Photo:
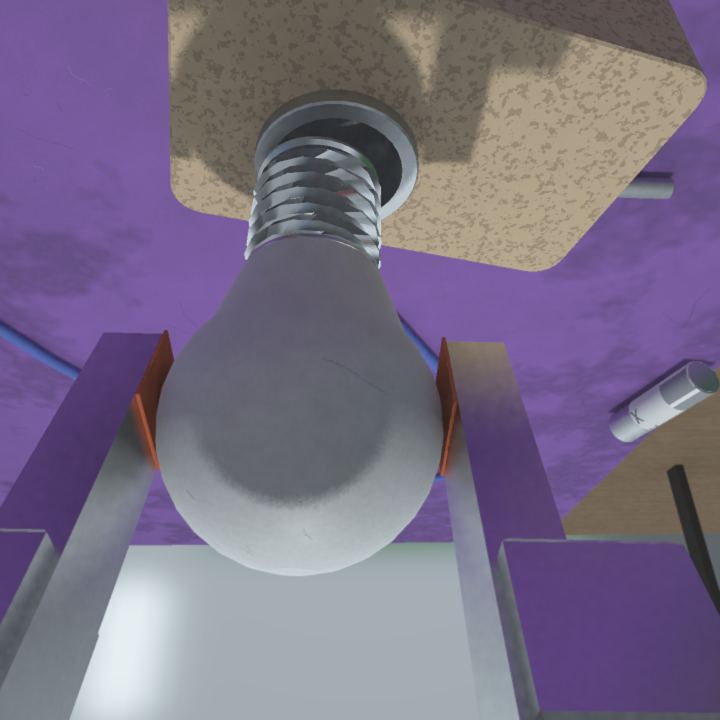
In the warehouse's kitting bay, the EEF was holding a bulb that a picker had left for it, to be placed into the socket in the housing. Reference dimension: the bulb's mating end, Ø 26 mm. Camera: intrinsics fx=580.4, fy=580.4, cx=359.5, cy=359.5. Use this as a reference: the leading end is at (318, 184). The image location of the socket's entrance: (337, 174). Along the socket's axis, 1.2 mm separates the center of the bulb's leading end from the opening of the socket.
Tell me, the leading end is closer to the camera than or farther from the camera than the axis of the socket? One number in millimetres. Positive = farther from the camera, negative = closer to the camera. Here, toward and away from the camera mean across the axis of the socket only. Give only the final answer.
1.9
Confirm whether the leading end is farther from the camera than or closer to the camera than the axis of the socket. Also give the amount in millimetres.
Farther, 1.9 mm
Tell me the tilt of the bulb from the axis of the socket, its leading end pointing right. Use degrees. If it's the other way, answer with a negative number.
1
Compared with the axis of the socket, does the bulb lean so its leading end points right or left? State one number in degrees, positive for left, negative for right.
-1
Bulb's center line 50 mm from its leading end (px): (304, 402)
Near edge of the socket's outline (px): (339, 118)
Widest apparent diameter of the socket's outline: 131 px
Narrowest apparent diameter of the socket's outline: 101 px
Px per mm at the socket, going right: 4.9
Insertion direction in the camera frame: [0.00, -0.87, 0.50]
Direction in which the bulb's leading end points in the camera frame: [0.01, -0.87, 0.50]
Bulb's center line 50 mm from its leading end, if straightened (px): (308, 402)
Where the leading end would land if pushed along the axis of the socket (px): (319, 180)
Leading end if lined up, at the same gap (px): (336, 178)
